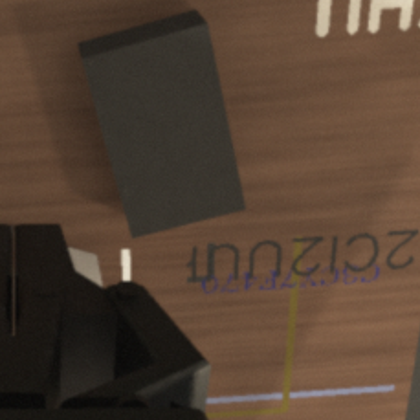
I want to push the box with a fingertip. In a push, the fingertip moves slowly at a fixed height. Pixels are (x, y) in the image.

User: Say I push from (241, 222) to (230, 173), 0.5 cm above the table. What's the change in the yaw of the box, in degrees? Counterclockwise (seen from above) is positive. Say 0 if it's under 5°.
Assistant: 9
